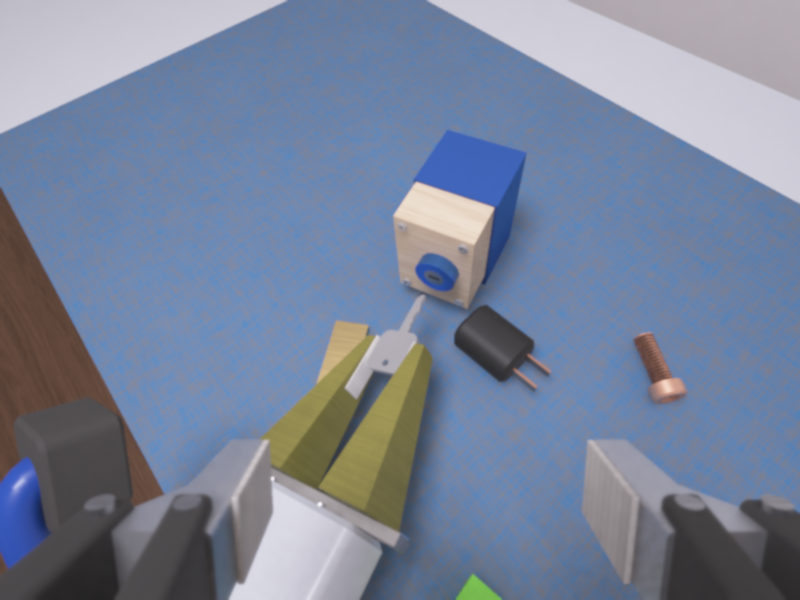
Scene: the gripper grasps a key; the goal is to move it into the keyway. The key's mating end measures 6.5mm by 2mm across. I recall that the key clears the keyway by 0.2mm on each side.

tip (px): [424, 296]
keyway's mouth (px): [433, 277]
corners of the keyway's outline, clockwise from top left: [428, 274], [439, 278], [439, 281], [428, 277]
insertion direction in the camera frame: [0.46, -0.77, 0.44]
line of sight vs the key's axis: 63°
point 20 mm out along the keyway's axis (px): [418, 304]
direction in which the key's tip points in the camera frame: [0.45, -0.79, 0.42]
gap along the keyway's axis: 12.0 mm
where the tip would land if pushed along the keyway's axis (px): [433, 280]
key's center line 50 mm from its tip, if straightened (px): [382, 368]
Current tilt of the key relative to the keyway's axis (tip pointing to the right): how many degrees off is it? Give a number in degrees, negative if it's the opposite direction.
-1
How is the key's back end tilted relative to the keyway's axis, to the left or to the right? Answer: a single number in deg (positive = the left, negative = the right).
-1
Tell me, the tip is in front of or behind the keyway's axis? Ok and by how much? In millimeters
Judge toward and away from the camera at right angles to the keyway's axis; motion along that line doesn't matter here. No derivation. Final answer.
behind, 2.8 mm
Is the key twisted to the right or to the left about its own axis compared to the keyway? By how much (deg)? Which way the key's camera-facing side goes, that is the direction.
Hard to tell from this view: somewhere between 57° left and 16° left. A closer look or another angle would help.
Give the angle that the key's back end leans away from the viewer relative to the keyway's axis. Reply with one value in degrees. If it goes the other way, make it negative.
2
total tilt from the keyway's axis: 2°
